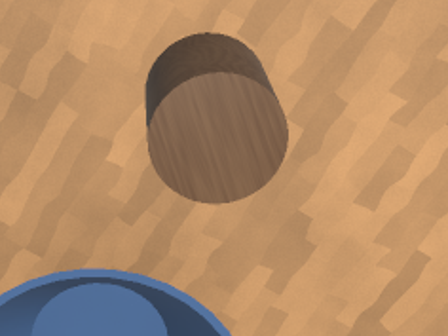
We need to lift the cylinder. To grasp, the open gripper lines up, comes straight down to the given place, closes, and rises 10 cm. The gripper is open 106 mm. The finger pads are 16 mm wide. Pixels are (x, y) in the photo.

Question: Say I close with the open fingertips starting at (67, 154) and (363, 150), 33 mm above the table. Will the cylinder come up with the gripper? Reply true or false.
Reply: true
